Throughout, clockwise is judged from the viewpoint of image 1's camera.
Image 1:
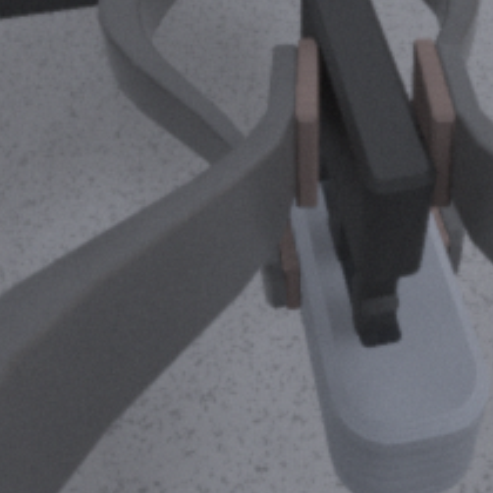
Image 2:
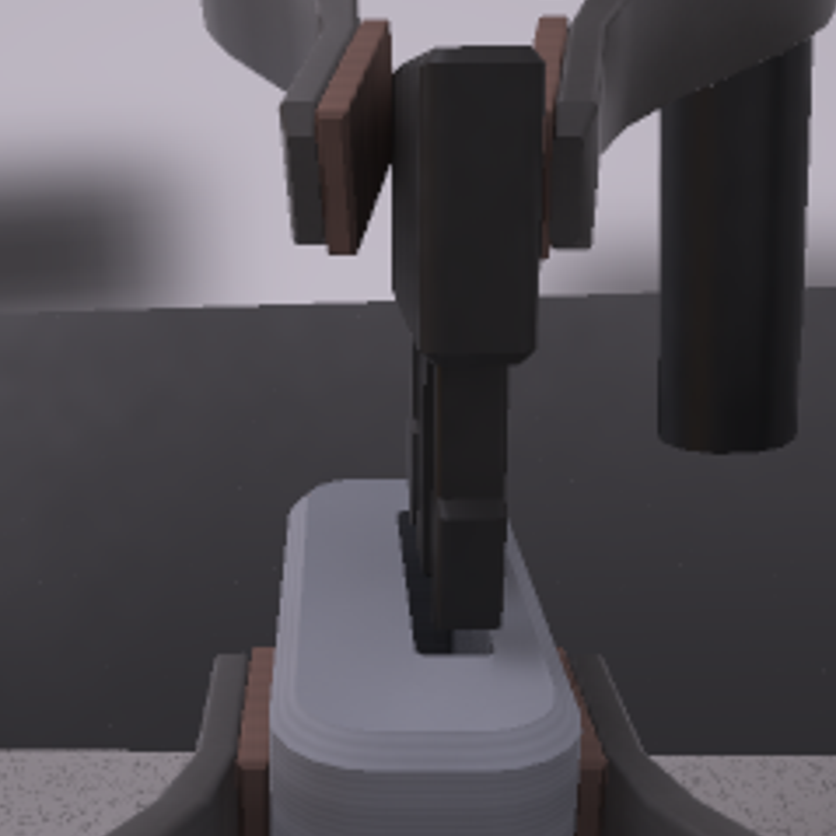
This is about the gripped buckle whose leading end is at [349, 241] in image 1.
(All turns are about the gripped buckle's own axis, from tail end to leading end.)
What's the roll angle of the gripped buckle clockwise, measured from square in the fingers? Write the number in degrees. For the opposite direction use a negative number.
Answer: -13
